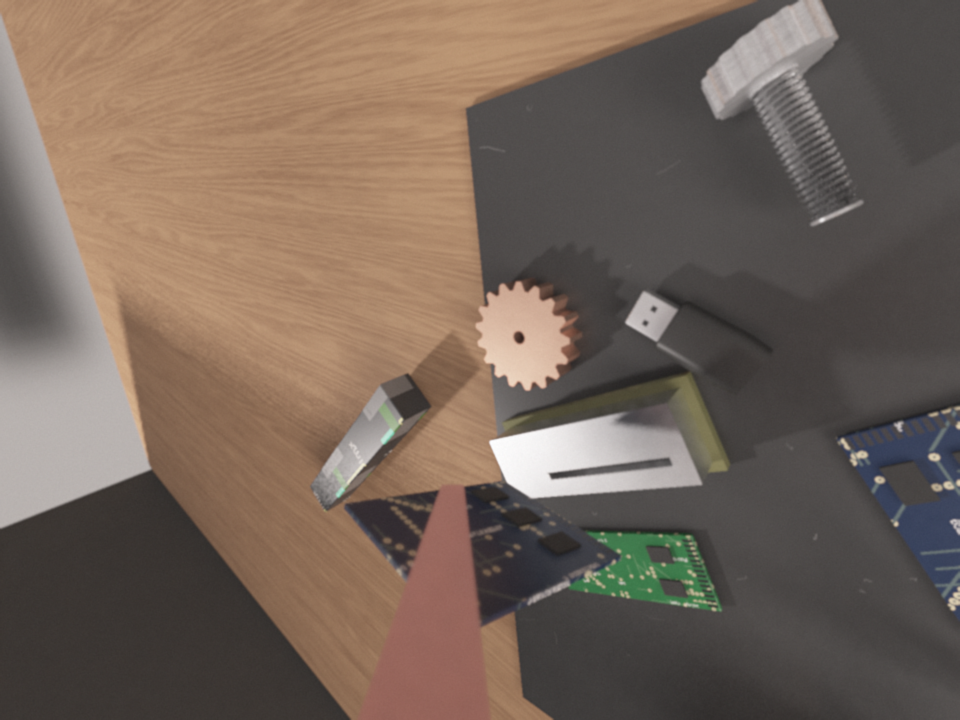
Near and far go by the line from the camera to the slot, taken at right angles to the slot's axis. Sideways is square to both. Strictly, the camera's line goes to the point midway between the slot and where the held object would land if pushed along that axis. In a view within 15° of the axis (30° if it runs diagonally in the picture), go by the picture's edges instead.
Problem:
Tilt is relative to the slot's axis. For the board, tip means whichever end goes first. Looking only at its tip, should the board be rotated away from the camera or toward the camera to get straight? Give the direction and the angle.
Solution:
Toward the camera, 14°

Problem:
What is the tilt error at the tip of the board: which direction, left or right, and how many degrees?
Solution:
Right, 18°

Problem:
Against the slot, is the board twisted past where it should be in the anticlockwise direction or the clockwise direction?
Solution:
clockwise

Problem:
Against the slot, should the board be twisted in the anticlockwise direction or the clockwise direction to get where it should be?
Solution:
anticlockwise

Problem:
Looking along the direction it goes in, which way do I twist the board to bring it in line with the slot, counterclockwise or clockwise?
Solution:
Twist it 31° counterclockwise.

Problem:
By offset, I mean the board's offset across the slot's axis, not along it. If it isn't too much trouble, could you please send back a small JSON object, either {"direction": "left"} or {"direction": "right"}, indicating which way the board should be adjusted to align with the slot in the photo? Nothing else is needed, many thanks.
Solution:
{"direction": "right"}

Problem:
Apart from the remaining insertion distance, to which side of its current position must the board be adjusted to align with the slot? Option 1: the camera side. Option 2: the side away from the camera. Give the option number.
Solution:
1

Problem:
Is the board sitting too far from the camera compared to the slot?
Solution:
Yes

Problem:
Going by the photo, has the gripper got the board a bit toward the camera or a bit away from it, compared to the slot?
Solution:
A bit away from the camera, 7.9 mm.
